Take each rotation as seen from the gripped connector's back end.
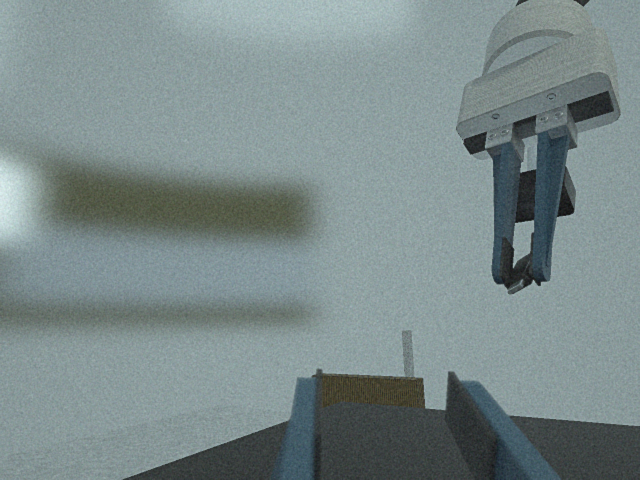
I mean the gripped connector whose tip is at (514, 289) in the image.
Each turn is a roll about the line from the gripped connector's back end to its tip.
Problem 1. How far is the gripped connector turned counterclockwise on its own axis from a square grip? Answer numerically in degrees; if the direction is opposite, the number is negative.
-26
